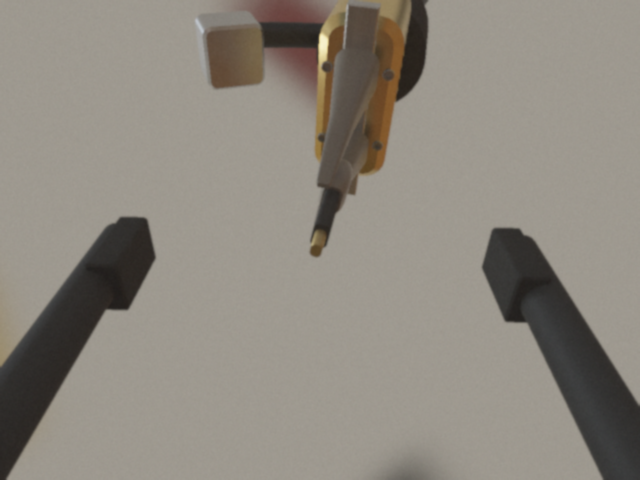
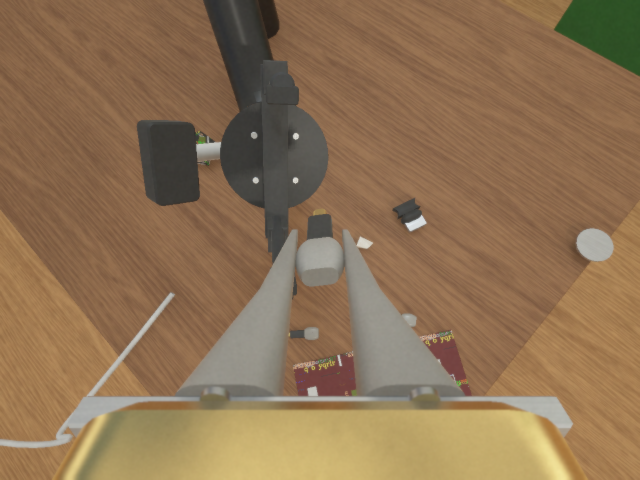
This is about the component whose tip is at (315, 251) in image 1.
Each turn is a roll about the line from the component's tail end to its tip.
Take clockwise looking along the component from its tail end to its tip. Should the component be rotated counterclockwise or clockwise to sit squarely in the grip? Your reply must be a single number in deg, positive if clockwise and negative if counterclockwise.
8
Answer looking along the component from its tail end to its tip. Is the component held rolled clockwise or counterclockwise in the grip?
counterclockwise
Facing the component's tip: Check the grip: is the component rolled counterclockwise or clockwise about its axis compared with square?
clockwise
